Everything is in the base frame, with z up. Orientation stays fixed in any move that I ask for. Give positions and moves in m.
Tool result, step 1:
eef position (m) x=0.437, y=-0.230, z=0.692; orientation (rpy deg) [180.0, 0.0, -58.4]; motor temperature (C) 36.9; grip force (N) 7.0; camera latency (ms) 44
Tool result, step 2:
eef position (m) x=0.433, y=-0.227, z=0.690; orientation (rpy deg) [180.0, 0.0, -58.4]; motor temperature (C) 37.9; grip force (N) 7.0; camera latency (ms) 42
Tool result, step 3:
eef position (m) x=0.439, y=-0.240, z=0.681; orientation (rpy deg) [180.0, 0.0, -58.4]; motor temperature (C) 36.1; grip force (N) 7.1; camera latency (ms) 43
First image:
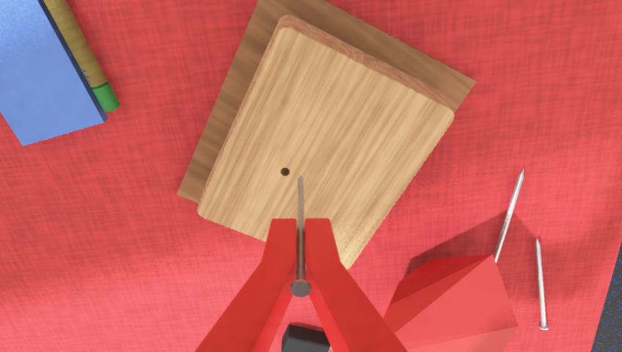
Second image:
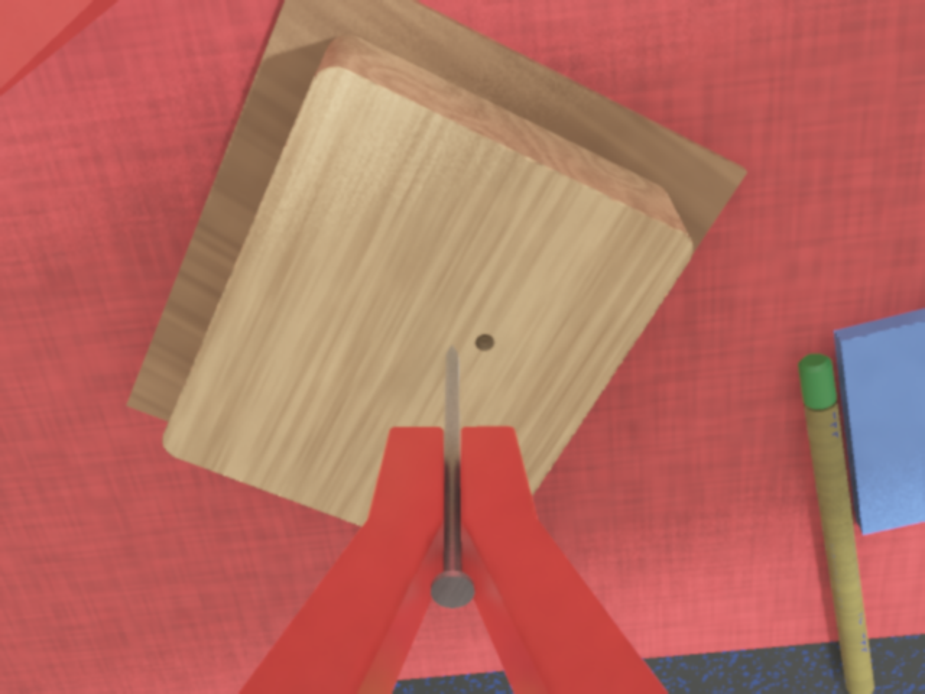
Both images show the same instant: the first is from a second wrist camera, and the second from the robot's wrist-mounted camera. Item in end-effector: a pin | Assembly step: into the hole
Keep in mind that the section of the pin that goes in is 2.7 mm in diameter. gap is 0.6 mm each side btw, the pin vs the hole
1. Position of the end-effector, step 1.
x=0.437, y=-0.230, z=0.692
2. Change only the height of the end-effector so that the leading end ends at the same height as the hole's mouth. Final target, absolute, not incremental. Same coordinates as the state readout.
x=0.439, y=-0.240, z=0.679
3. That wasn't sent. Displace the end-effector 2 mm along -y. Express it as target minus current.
x=0.000, y=-0.002, z=0.000
